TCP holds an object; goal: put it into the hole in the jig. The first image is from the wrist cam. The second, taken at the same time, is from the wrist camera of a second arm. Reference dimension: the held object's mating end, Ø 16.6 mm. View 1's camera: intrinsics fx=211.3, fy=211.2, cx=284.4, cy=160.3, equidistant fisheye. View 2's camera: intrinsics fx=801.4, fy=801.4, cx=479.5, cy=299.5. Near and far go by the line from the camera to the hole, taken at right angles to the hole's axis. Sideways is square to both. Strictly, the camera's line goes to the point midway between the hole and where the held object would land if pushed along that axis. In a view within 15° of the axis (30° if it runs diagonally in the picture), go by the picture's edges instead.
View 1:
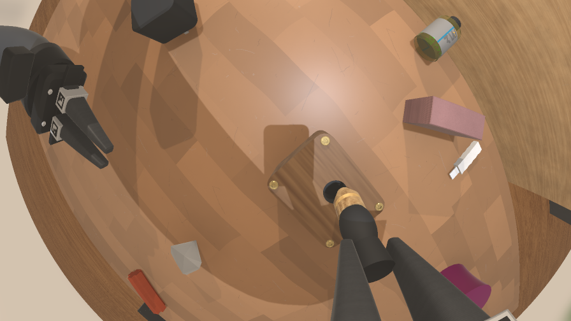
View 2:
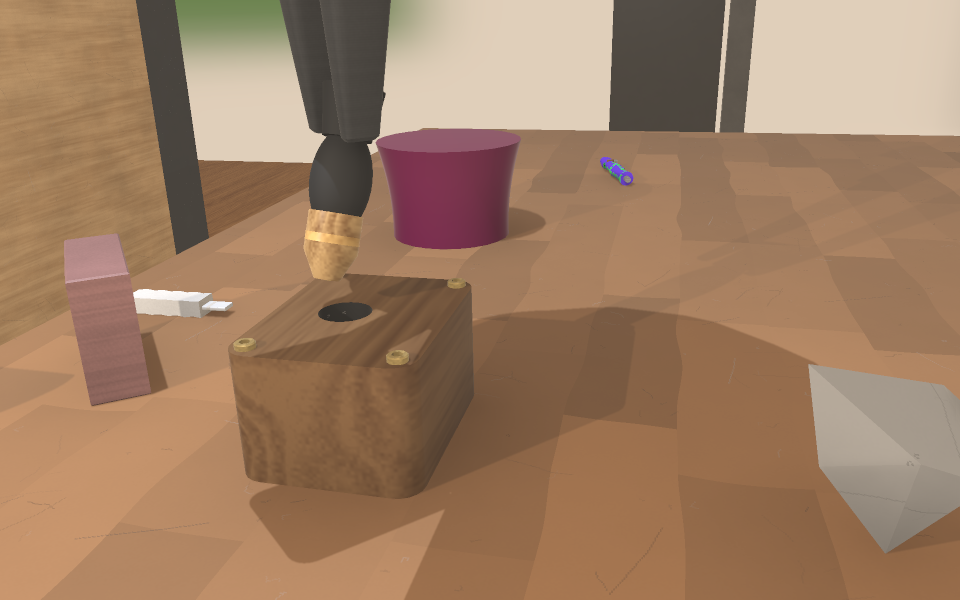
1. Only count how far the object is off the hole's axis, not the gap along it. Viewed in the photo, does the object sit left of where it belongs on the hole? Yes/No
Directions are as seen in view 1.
No
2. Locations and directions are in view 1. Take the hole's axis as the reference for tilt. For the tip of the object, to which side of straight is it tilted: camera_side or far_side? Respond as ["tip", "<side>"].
["tip", "camera_side"]
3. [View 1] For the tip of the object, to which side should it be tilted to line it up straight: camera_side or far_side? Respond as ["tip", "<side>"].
["tip", "far_side"]
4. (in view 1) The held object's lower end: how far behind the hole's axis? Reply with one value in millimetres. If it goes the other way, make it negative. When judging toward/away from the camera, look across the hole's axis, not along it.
-1.8
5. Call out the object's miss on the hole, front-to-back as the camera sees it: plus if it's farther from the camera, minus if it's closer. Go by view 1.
-1.8 mm
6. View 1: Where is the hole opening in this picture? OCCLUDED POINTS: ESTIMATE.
(335, 192)
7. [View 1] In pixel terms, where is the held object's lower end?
(343, 192)
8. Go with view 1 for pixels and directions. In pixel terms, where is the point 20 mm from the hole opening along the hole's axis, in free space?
(339, 203)
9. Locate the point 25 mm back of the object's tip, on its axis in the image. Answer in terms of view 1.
(355, 220)
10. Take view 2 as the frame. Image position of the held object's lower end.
(326, 279)
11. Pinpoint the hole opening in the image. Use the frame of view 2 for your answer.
(345, 311)
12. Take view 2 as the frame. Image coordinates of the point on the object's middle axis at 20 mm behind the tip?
(336, 214)
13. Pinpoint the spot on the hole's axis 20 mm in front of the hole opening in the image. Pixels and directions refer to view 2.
(340, 249)
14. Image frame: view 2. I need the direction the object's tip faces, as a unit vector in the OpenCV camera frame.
[-0.16, 0.99, 0.06]
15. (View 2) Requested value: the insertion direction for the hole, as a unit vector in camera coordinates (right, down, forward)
[0.02, 0.94, 0.35]
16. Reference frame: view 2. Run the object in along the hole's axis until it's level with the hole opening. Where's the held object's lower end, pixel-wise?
(329, 311)
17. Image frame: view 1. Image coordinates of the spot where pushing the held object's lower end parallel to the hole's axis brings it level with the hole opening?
(340, 187)
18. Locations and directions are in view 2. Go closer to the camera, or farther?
Closer.
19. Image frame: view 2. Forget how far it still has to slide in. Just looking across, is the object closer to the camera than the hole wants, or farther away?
farther away
